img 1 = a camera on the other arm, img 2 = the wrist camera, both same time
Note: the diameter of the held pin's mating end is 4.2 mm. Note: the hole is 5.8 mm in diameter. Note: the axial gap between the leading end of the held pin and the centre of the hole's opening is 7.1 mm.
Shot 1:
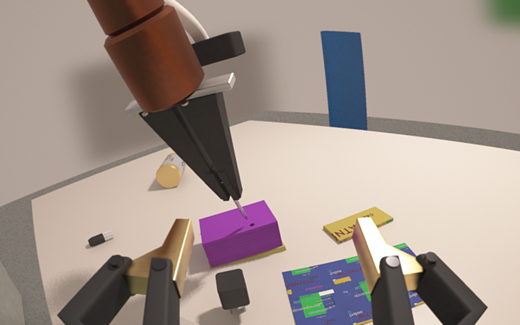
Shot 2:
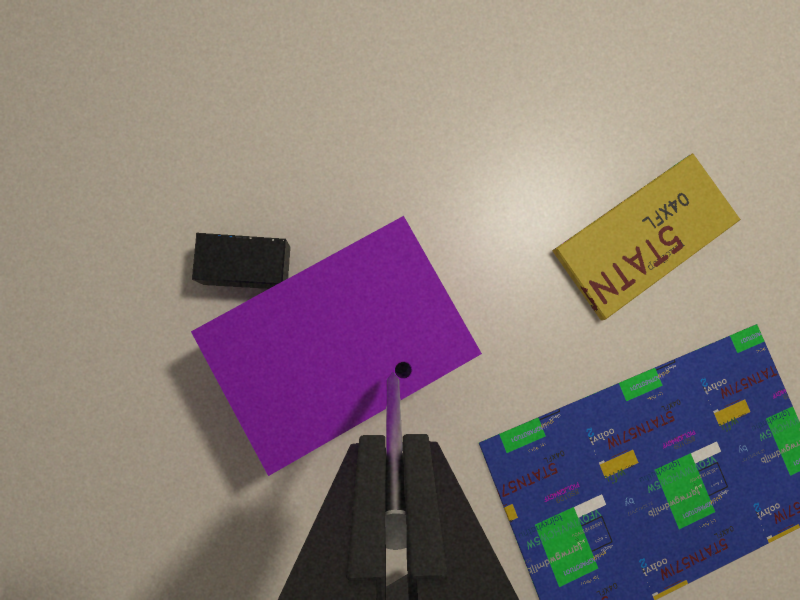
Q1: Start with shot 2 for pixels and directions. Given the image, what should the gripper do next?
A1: Tilt the held pin's tail end 23° up in the image, pivoting on its tip. Shift the held pin 4 mm right. Then push it straight in.
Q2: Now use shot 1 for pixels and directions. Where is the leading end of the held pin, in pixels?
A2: (247, 219)
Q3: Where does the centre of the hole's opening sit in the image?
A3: (251, 224)
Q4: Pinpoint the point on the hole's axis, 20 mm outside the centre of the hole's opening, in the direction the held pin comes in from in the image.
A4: (247, 209)
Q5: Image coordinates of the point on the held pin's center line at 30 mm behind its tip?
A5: (237, 203)
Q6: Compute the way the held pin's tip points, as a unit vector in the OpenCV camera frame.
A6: [0.30, 0.69, 0.66]
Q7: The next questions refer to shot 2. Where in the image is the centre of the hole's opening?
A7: (403, 370)
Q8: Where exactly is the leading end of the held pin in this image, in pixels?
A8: (392, 372)
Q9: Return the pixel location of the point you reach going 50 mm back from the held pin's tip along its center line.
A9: (394, 471)
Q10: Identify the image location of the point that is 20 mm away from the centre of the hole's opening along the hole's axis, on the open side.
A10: (405, 374)
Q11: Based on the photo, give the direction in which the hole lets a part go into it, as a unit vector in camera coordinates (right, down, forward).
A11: [-0.04, 0.07, 1.00]
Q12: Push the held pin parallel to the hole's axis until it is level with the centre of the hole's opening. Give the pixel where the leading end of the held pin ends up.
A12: (392, 370)
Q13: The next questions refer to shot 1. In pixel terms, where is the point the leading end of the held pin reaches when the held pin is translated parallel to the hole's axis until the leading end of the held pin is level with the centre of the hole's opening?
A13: (248, 224)
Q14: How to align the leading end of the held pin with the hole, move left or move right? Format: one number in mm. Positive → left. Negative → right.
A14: -4
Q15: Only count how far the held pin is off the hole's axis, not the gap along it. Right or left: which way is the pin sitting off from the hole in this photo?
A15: left
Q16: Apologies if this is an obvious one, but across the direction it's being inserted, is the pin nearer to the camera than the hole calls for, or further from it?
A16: further
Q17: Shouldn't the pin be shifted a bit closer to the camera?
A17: Yes
